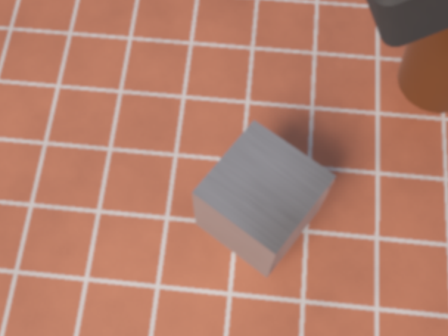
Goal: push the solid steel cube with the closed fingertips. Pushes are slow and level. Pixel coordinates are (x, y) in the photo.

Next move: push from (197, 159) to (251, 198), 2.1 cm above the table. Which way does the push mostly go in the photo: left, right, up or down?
right

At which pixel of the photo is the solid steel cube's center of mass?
(260, 201)

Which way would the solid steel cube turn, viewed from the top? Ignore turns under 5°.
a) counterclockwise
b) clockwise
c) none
c
